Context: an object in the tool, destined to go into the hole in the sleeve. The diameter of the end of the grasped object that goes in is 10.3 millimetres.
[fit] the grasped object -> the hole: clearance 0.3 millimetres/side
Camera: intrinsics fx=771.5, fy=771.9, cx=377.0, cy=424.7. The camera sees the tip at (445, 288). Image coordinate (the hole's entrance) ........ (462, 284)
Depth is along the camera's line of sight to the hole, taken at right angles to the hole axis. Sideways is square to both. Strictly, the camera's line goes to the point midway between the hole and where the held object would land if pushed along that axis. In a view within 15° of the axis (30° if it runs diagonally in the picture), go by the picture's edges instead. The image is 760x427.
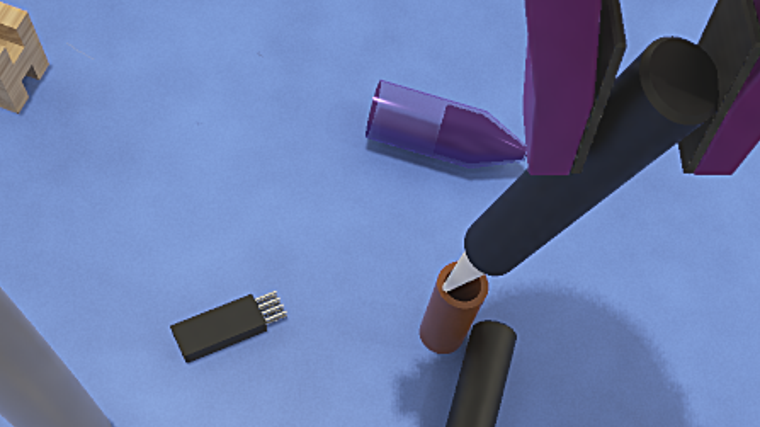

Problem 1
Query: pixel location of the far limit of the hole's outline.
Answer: (469, 269)

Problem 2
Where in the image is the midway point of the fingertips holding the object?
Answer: (625, 138)

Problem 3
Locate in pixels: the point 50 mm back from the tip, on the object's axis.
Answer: (525, 217)

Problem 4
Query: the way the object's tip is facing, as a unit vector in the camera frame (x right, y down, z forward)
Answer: [-0.27, 0.14, 0.95]

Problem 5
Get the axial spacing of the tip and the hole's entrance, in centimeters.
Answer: 0.1 cm

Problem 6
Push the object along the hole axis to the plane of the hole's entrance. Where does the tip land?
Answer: (445, 290)

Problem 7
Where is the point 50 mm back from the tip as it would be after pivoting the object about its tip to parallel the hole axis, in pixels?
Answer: (487, 183)

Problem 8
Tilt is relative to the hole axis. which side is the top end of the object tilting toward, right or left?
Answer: right

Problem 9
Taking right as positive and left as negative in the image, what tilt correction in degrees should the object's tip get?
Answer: 12°

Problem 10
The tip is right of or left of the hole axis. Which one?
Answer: Left

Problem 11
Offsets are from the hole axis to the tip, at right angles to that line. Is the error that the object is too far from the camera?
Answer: No

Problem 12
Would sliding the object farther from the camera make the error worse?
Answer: No

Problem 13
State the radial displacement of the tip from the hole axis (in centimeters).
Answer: 0.6 cm
